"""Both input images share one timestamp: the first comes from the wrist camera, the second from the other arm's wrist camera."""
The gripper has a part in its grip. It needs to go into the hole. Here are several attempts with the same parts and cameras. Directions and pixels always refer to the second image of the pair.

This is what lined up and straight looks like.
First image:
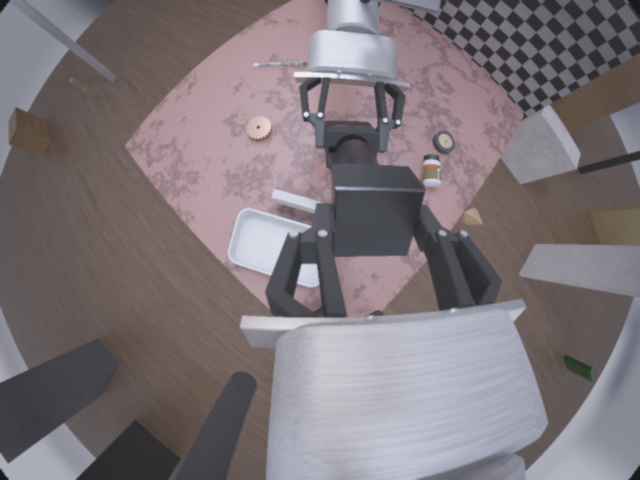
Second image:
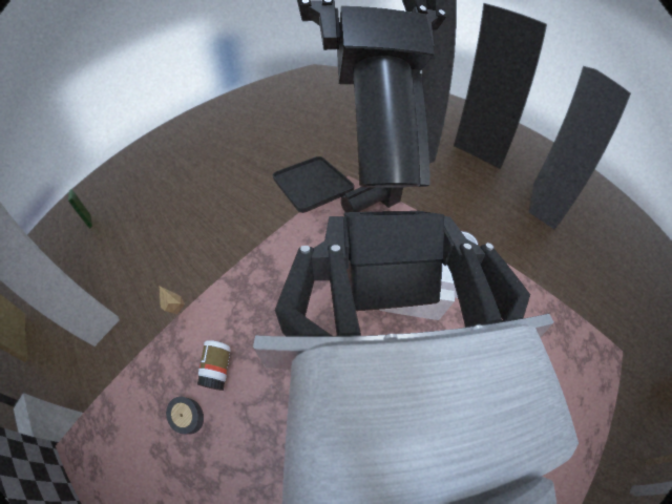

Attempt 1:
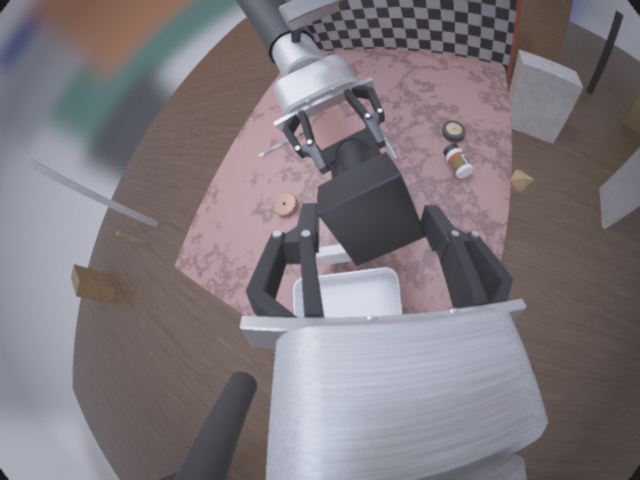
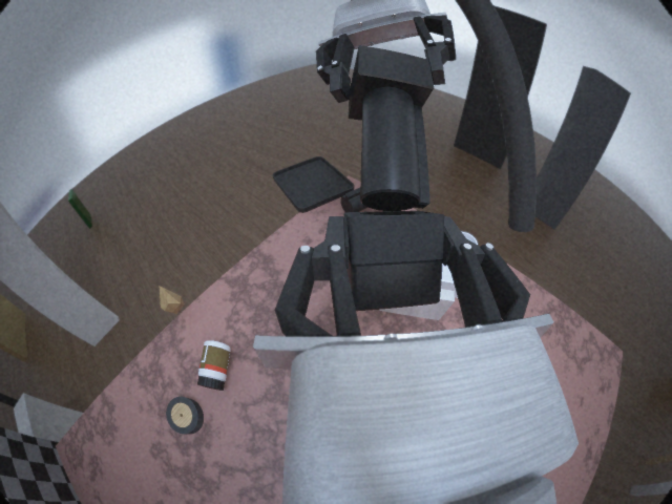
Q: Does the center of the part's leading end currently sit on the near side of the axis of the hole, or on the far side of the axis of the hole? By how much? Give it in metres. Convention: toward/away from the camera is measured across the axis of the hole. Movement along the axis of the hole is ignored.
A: 0.0000 m
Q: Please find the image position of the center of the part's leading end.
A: (390, 202)
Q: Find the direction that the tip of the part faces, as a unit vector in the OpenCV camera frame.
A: [-0.06, 0.99, -0.14]

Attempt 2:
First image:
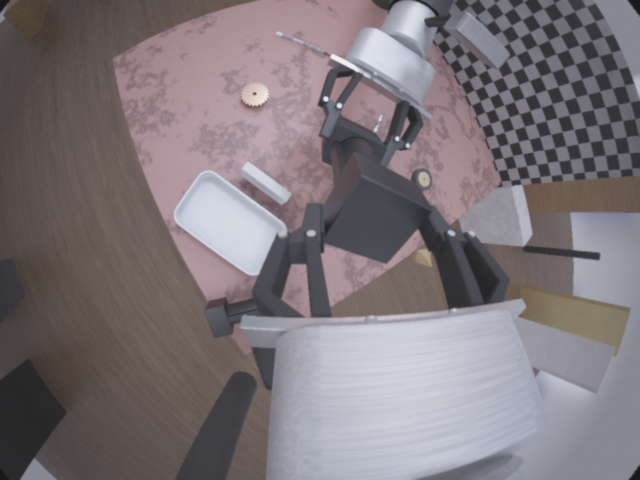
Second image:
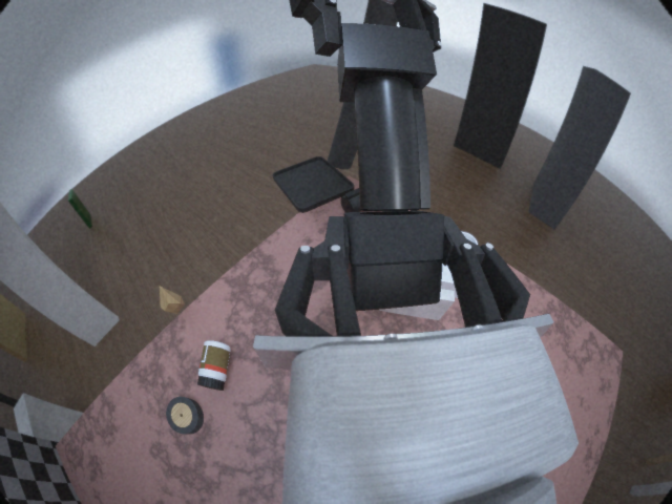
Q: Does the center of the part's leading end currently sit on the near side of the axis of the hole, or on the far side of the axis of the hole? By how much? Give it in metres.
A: 0.0000 m
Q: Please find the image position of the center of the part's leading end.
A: (390, 209)
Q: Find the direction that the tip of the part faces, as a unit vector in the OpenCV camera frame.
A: [0.04, 0.98, 0.20]

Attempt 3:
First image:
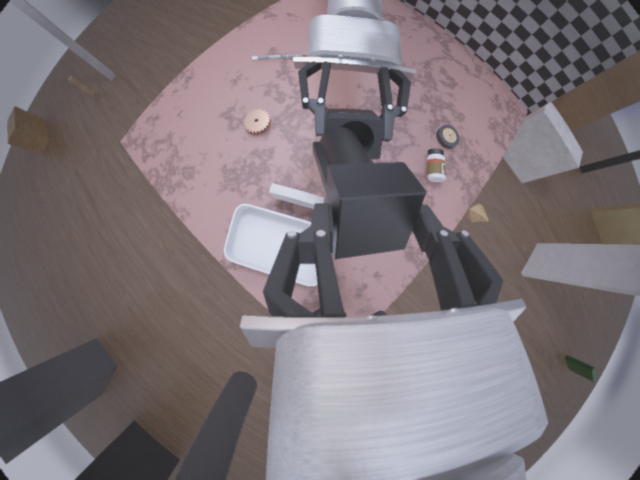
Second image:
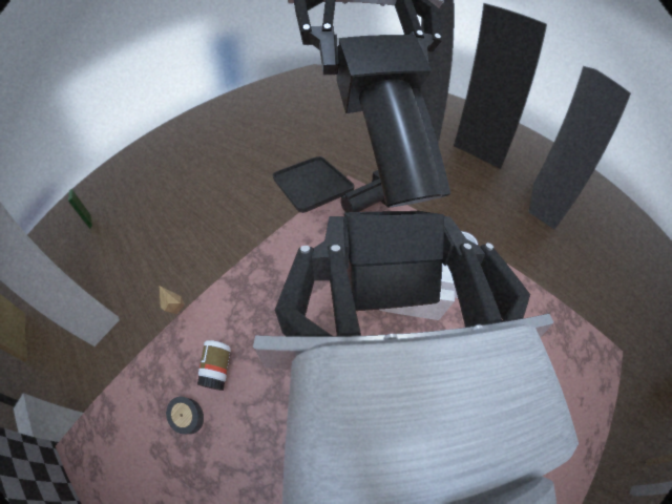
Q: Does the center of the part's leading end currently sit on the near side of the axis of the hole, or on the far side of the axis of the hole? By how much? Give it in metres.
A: 0.0090 m to the far side
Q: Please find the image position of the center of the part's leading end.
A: (414, 202)
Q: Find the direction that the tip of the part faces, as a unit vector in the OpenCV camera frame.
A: [0.21, 0.98, 0.07]

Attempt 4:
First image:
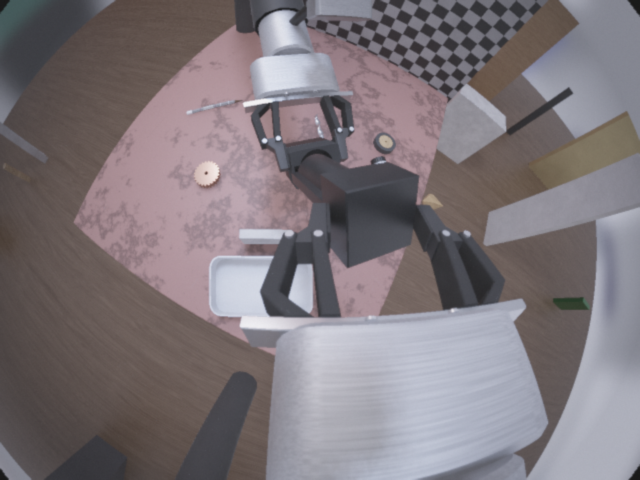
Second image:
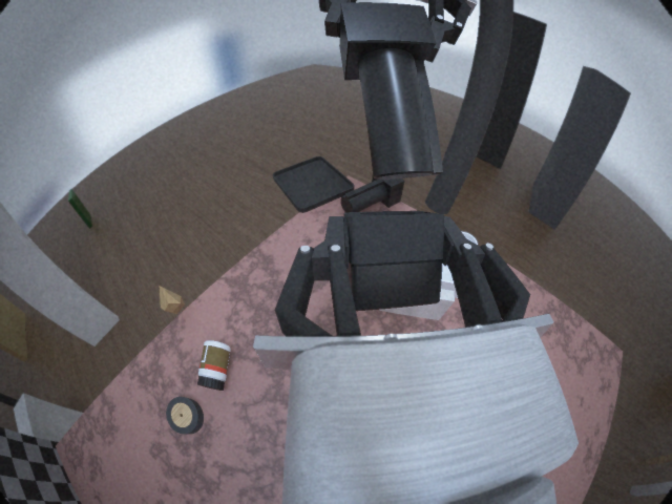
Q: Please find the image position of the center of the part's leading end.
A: (403, 176)
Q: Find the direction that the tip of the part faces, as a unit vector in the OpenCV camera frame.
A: [0.11, 0.97, 0.19]

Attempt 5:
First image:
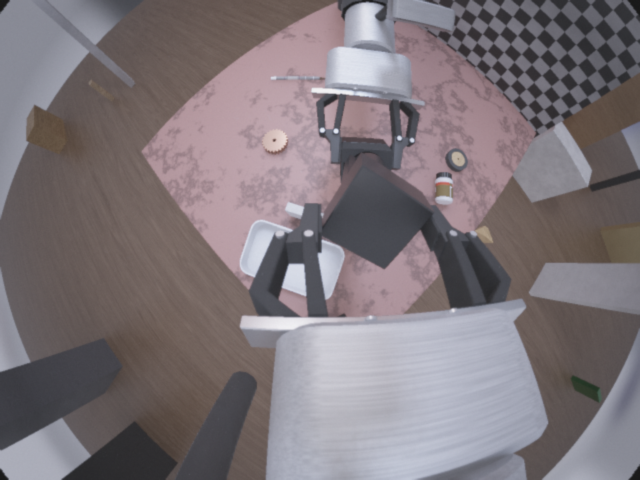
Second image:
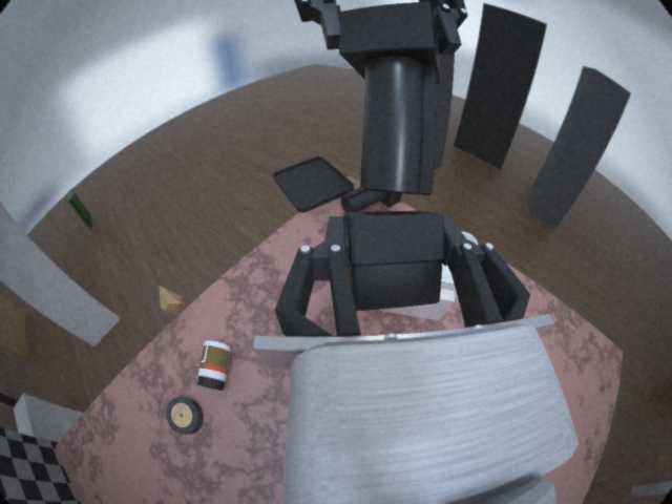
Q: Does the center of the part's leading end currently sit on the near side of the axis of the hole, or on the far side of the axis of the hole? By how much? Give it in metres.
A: 0.0024 m to the near side
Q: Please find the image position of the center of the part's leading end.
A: (390, 191)
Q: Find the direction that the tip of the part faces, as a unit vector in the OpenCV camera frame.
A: [-0.04, 0.96, 0.28]
